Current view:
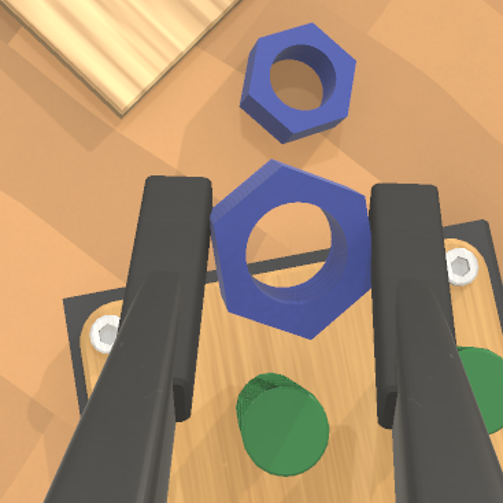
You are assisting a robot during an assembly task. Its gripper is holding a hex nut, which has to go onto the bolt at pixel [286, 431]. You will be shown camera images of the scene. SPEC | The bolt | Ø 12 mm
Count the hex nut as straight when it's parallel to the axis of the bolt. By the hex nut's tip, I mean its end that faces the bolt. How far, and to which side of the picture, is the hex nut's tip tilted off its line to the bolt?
6° to the left

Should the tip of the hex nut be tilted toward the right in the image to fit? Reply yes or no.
yes

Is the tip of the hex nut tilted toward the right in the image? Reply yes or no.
no

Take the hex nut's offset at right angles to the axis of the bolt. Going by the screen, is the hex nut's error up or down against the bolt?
The error is up on the screen.

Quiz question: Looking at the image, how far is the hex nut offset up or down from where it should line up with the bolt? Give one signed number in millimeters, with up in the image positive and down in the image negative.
+24.9 mm

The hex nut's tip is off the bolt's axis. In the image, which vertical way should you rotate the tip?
Down
